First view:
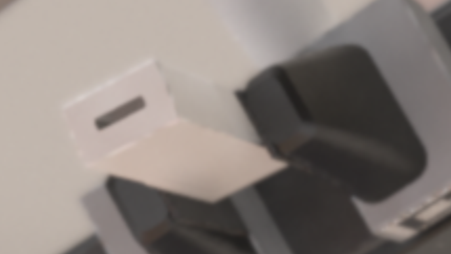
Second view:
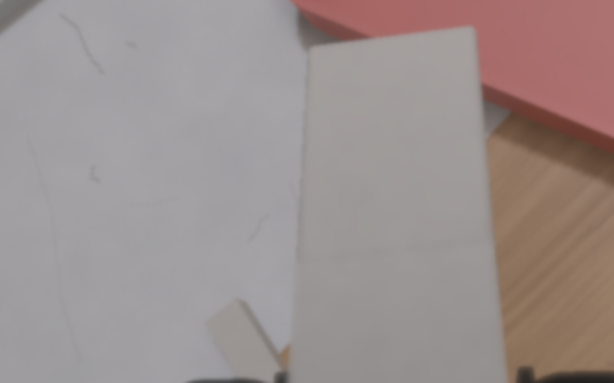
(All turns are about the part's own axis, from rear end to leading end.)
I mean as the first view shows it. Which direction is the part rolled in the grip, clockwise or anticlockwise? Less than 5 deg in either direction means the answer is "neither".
Clockwise

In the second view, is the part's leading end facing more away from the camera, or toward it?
Away
